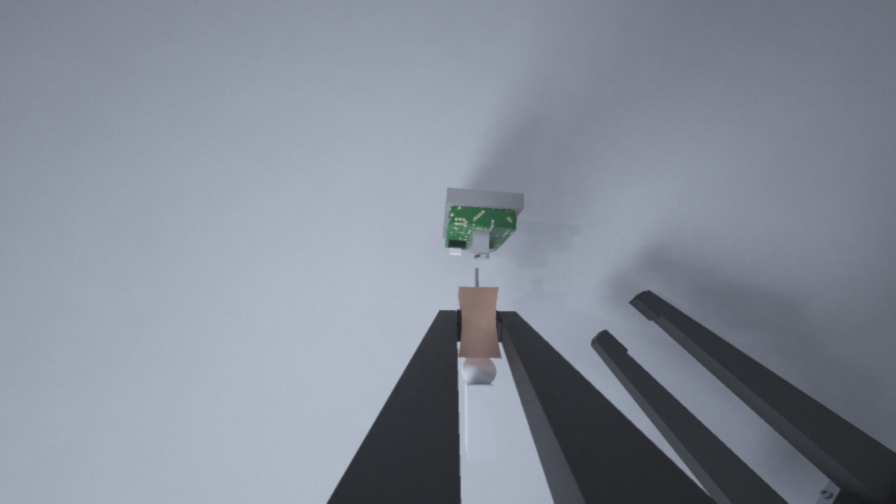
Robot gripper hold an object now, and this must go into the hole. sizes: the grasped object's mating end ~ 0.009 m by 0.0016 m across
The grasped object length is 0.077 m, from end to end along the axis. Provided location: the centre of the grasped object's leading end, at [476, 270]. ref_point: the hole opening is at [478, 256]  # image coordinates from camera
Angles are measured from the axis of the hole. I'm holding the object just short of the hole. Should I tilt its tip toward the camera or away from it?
Toward the camera.
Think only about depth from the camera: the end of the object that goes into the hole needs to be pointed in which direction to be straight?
Toward the camera
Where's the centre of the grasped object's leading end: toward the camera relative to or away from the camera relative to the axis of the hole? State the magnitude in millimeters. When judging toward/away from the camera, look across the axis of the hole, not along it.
Hard to tell from this view: probably between 7.0 mm toward and 5.0 mm away. A closer look or another angle would help.
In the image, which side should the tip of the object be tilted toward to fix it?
Right
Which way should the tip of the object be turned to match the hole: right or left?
Right
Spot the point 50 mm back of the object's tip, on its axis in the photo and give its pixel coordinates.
[478, 380]
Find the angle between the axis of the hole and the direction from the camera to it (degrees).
78.6°
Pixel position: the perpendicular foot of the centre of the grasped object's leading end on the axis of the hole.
[477, 271]
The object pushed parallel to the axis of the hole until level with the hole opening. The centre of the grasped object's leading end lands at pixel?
[476, 254]
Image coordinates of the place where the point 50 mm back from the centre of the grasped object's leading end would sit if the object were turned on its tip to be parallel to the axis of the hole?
[471, 377]
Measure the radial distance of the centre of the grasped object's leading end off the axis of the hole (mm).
4.9 mm
